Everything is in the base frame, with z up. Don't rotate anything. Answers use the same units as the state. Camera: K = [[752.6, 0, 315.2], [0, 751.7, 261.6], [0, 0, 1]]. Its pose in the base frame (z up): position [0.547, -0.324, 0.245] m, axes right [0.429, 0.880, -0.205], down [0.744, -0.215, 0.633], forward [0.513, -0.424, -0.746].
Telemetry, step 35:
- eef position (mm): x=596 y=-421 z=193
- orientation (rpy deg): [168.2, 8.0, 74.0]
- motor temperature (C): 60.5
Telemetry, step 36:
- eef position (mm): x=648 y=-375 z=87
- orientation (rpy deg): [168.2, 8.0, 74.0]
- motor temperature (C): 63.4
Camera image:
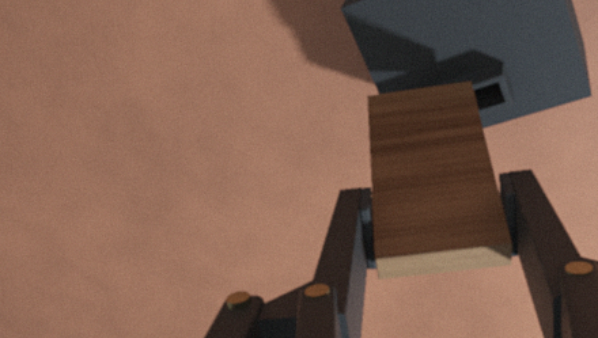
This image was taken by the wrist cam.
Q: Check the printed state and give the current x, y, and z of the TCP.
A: x=648 y=-375 z=87

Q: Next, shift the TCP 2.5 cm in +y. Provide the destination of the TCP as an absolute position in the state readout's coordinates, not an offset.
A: x=648 y=-350 z=87

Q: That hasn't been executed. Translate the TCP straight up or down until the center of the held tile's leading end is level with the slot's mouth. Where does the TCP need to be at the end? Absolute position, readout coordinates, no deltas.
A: x=648 y=-375 z=83
